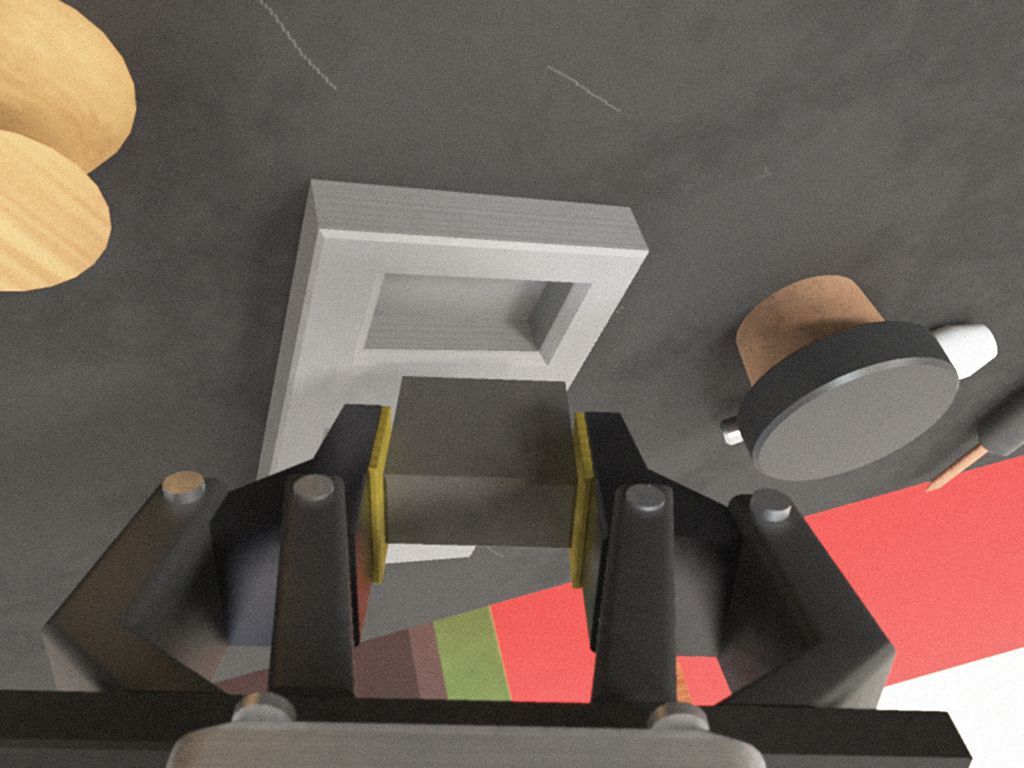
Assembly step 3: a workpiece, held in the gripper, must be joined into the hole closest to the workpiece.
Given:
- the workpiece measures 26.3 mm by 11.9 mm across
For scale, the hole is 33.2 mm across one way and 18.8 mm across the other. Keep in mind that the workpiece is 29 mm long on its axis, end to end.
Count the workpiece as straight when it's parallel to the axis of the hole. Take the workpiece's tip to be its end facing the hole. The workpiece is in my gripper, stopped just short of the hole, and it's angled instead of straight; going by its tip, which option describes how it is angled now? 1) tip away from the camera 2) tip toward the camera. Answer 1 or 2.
1

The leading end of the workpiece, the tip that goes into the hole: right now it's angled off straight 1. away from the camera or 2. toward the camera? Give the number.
1

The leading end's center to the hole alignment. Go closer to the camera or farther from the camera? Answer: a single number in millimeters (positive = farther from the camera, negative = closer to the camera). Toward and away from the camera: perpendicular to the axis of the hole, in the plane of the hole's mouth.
-3.6

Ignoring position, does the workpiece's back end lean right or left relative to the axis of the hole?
left

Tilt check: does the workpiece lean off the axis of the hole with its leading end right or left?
right

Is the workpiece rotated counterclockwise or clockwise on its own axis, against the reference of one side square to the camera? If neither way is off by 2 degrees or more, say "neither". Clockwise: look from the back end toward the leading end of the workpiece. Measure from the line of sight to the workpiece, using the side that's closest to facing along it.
neither

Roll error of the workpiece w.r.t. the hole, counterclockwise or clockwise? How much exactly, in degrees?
counterclockwise, 13 degrees

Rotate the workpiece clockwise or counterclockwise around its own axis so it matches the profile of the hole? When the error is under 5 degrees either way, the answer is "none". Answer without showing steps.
clockwise

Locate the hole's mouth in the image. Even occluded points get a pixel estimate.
[471, 324]

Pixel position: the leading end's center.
[483, 408]

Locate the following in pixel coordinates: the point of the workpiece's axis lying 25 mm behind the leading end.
[480, 499]

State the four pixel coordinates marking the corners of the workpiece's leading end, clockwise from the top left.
[406, 377], [561, 382], [556, 438], [407, 433]

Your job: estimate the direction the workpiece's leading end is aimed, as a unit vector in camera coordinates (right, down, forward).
[-0.01, -0.49, 0.87]

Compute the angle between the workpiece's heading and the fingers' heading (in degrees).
0 degrees

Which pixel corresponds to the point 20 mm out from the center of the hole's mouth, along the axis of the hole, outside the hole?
[497, 420]

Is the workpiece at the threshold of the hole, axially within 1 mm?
no

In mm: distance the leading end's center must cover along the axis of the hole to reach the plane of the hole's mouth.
14.8 mm

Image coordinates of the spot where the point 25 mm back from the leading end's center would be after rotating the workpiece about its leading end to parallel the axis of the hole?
[519, 544]

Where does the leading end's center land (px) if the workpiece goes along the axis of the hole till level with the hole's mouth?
[464, 339]

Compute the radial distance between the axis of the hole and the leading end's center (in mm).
4.0 mm
